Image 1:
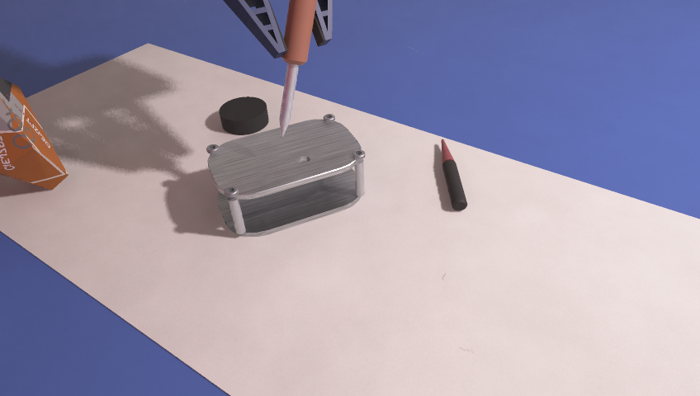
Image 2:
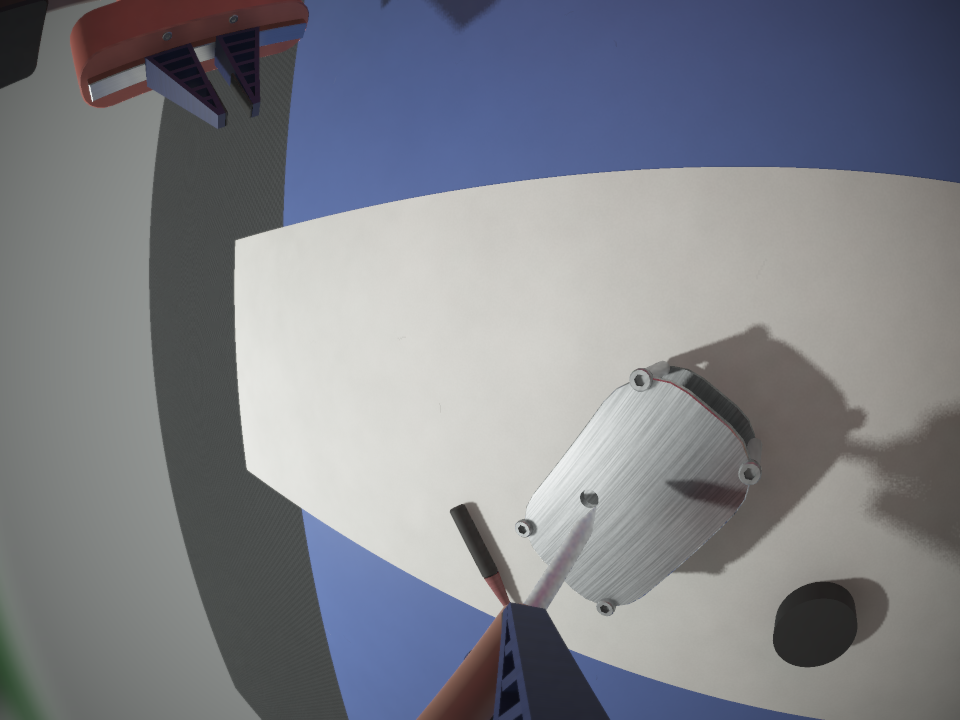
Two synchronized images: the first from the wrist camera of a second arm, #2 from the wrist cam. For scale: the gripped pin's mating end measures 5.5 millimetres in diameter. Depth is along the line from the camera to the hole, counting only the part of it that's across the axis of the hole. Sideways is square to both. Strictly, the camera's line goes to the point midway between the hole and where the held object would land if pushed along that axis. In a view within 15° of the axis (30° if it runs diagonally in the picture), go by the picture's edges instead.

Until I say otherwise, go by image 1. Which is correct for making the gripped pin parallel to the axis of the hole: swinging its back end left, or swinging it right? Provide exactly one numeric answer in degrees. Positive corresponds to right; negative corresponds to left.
-16

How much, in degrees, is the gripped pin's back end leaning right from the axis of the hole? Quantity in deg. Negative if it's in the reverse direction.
+16

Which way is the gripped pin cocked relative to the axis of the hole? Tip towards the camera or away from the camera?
Towards

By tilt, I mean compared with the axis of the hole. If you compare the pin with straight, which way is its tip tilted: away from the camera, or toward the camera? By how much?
Toward the camera, 18 degrees

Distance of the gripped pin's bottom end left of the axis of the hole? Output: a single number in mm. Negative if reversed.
+9.2
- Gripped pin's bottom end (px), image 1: (282, 136)
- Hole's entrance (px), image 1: (303, 159)
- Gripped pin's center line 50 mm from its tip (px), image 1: (298, 32)
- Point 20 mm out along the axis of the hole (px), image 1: (299, 126)
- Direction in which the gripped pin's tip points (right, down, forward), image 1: [-0.19, 0.92, 0.33]
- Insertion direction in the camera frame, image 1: [0.04, 0.77, 0.64]
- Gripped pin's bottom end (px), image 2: (595, 507)
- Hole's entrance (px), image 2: (589, 498)
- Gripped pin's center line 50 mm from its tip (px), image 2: (497, 661)
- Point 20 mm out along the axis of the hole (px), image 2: (560, 524)
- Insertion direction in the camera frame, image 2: [0.61, -0.10, 0.79]
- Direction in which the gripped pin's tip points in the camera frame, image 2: [0.56, -0.50, 0.66]
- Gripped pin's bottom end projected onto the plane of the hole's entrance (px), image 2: (614, 489)
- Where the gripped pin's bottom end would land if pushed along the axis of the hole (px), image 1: (285, 160)
